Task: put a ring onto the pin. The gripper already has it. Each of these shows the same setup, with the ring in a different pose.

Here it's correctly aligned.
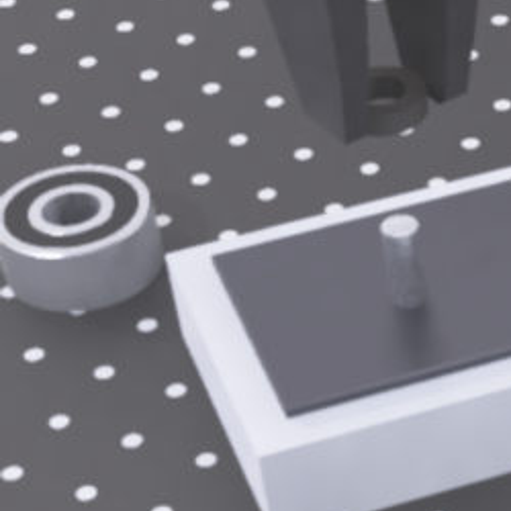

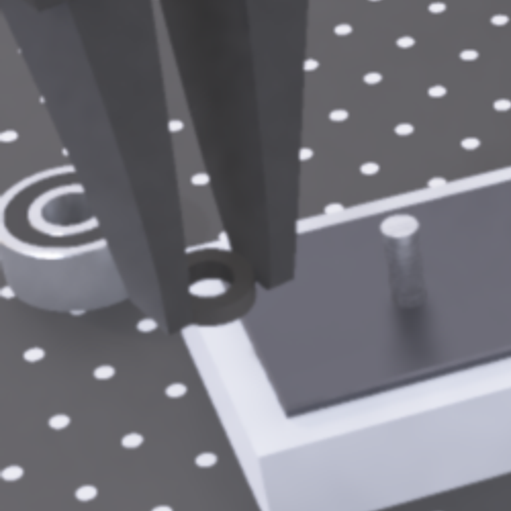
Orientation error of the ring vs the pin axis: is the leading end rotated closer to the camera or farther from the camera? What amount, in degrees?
farther, 7 deg
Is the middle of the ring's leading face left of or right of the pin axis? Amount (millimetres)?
left, 32 mm
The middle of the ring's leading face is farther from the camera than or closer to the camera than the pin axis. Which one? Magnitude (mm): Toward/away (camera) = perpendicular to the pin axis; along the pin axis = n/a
closer, 14 mm
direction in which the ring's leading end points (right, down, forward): [-0.06, 0.61, 0.79]
